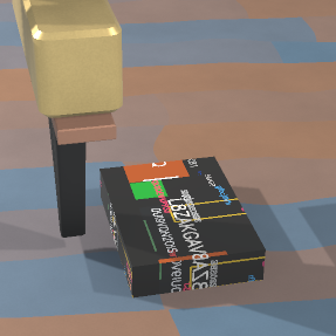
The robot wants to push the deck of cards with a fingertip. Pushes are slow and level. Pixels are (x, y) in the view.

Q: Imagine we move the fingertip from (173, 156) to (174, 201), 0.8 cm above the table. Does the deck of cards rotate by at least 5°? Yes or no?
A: No
